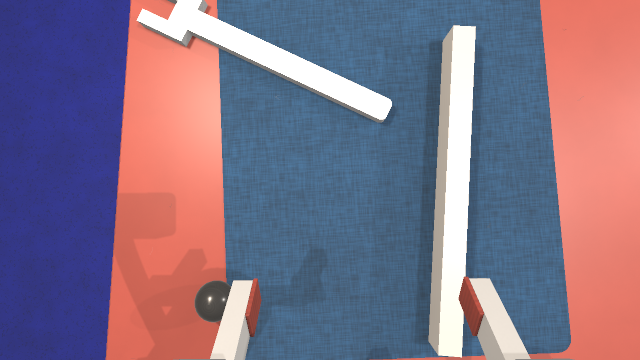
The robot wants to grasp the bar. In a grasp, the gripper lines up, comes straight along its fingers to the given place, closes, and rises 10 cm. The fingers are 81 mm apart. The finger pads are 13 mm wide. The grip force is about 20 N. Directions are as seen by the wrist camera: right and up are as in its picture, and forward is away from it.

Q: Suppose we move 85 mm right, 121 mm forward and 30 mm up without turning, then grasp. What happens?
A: It's held firmly, and lifts cleanly.

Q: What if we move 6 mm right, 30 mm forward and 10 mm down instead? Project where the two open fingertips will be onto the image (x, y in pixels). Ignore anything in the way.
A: [281, 290] and [447, 289]

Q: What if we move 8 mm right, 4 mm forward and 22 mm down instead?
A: [279, 338] and [475, 337]
